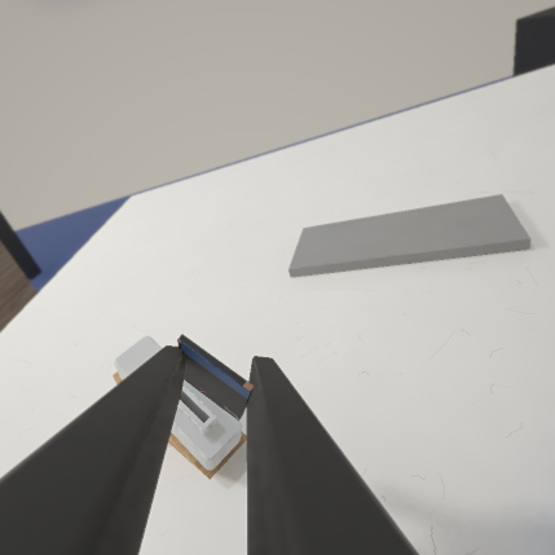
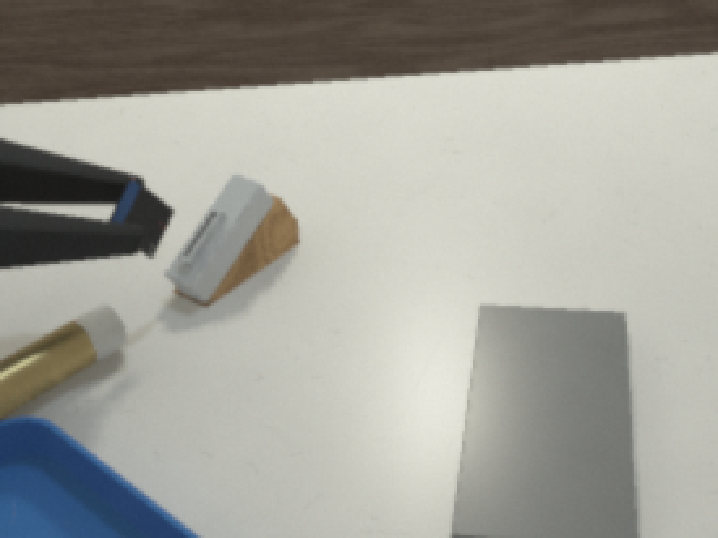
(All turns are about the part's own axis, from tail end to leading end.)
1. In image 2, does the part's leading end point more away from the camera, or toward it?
away
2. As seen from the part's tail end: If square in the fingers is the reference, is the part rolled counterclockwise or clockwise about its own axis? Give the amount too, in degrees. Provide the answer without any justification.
31° clockwise
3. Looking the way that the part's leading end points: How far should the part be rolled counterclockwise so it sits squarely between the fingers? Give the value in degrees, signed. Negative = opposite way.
31
